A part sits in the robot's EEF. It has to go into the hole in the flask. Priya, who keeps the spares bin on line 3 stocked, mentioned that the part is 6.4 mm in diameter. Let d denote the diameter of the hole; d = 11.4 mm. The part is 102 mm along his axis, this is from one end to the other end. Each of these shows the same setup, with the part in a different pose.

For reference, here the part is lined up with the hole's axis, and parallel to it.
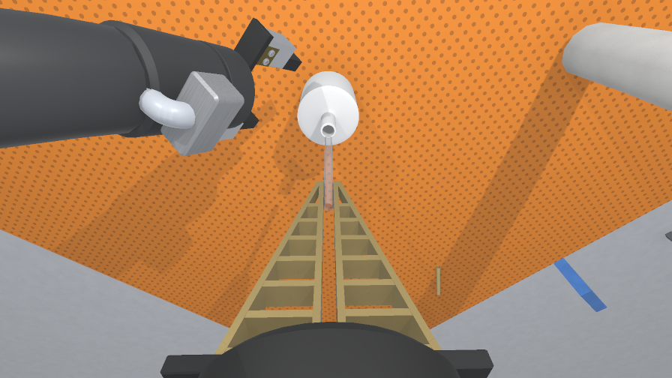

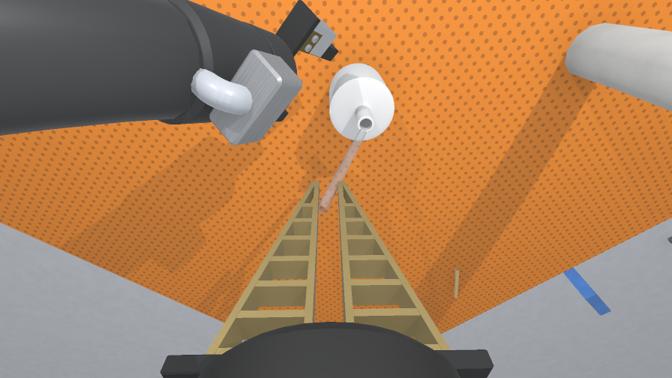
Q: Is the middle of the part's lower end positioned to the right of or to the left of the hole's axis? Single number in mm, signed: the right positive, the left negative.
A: -4.0

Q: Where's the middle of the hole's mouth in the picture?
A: [365, 124]

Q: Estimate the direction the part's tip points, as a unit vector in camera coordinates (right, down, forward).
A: [0.32, -0.61, 0.72]

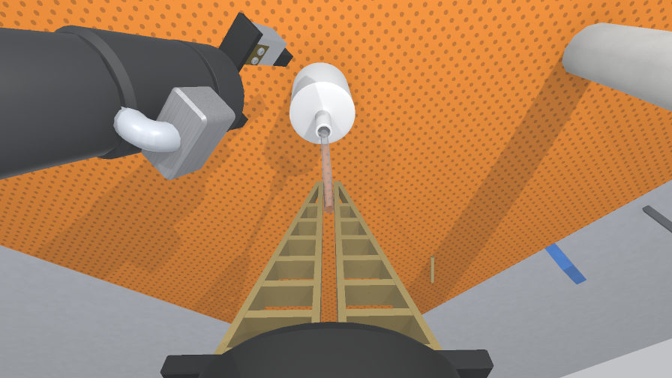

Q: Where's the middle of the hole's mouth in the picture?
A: [323, 132]

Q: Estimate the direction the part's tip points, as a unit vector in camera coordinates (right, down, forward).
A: [-0.06, -0.61, 0.79]

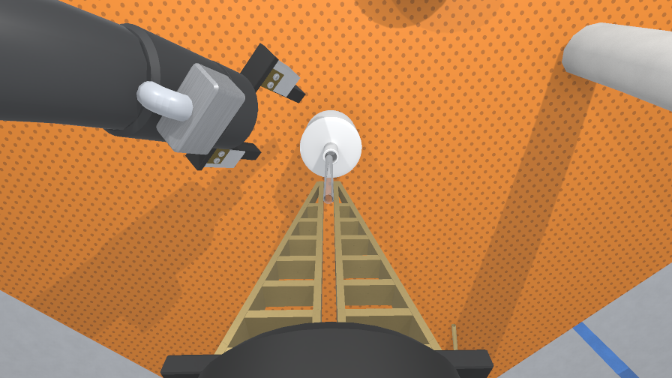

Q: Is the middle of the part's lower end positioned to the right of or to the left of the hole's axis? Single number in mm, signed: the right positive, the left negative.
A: -1.6

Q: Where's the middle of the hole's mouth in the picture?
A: [330, 157]

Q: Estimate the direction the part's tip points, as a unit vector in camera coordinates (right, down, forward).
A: [-0.02, -0.34, 0.94]
